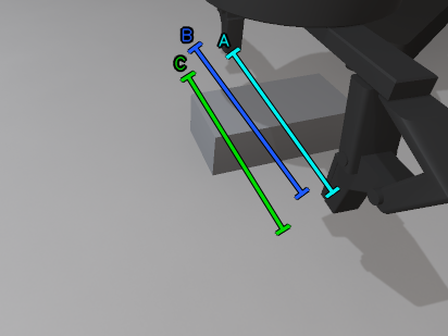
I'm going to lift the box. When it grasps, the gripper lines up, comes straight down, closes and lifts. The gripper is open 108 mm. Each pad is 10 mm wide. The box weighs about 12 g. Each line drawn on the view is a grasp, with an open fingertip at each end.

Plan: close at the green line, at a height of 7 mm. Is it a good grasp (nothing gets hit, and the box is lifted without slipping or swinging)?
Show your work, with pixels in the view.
Open fingertips: (188, 76) and (283, 229)
Way in: clear.
The fingers overlap it by 14 mm from their tips.
Width at the pads: 32 mm
Once gripped, the pads press on it head-on.
Weight: about 12 g
Center of mass: (269, 120), 22 mm horizontally from the middle of where it's gripped
The pads can hold that.
Answer: Yes.
